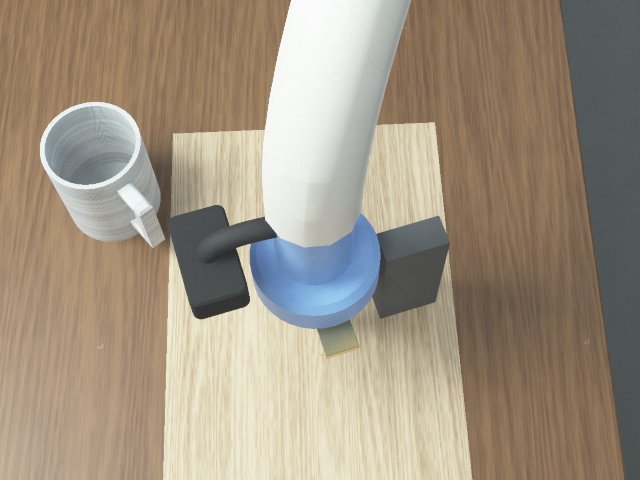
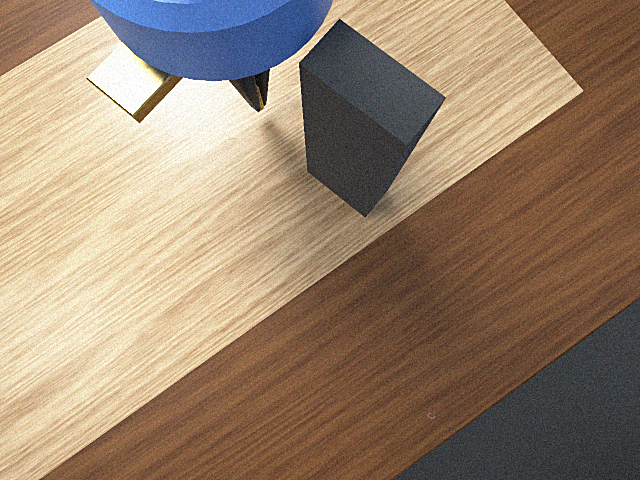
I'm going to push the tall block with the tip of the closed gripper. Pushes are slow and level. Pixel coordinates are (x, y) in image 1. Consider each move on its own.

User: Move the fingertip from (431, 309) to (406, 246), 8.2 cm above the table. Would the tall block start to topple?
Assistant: Yes

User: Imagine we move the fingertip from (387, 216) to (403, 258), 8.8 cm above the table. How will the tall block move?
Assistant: It starts to tip over.
